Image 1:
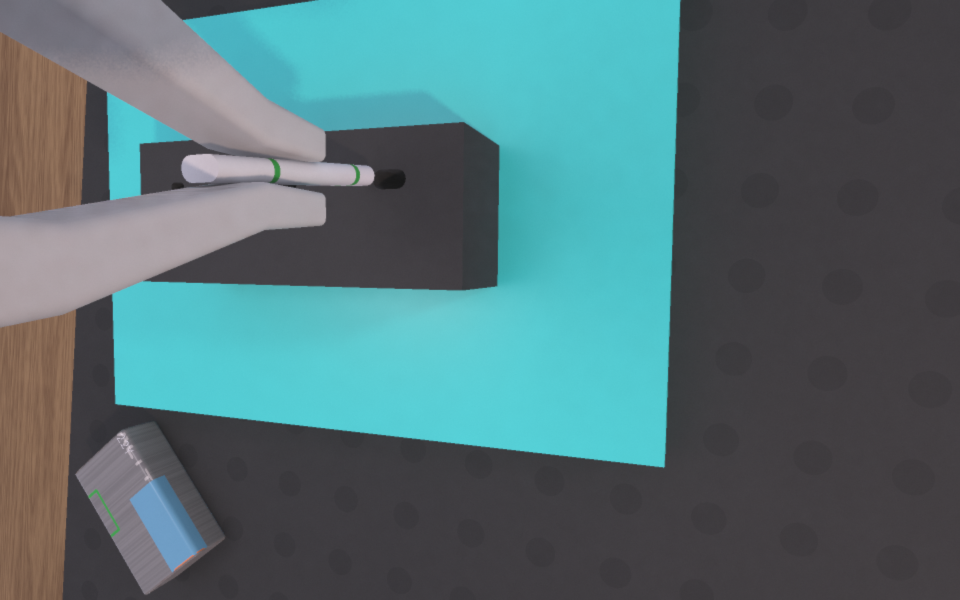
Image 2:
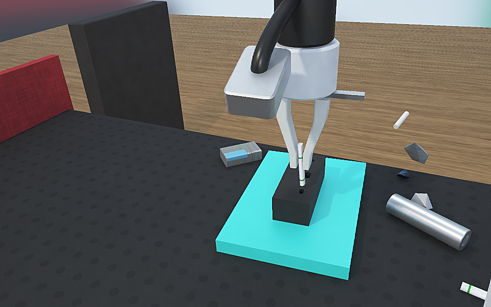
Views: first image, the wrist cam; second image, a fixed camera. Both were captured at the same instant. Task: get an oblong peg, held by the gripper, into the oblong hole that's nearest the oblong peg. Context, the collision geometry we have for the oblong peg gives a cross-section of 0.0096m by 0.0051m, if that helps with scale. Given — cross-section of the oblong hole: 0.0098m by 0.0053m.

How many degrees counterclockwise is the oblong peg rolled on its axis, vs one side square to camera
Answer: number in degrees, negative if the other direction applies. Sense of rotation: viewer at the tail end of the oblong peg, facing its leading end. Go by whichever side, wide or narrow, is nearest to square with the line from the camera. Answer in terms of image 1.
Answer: +5
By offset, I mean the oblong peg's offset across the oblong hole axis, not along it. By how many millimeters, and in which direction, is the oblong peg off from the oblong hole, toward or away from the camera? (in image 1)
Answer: 5 mm away from the camera
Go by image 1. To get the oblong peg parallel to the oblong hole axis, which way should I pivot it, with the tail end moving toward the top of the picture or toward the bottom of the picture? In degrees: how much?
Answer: 8° up
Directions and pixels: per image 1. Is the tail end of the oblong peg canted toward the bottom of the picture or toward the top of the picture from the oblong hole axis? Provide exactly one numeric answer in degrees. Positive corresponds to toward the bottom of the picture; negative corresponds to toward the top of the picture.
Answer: +8
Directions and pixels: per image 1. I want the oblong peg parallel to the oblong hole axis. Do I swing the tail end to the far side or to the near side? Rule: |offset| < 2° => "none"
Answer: Near side
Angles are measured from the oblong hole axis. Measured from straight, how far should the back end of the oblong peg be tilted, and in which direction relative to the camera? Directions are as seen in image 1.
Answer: 4°, toward the camera
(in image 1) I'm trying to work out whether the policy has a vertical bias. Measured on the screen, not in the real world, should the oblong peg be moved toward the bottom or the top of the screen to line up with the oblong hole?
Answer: Top
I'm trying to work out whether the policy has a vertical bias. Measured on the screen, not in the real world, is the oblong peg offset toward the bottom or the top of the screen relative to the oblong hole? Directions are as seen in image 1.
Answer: Bottom
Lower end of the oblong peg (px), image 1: [358, 175]
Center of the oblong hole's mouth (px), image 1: [389, 179]
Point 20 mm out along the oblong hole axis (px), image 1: [350, 167]
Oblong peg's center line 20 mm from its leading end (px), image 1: [307, 173]
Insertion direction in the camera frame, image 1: [0.32, -0.06, 0.95]
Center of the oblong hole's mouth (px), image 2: [301, 191]
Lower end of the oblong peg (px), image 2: [302, 184]
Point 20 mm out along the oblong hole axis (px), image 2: [301, 176]
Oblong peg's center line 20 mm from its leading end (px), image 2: [301, 168]
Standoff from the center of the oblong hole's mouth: 7 mm
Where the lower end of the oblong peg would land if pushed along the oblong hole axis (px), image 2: [302, 188]
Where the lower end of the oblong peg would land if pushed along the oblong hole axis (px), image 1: [371, 179]
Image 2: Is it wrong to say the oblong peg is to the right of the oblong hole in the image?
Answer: No
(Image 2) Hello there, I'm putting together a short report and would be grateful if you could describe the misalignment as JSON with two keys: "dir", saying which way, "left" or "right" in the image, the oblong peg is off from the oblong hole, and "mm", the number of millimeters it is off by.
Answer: {"dir": "right", "mm": 1}
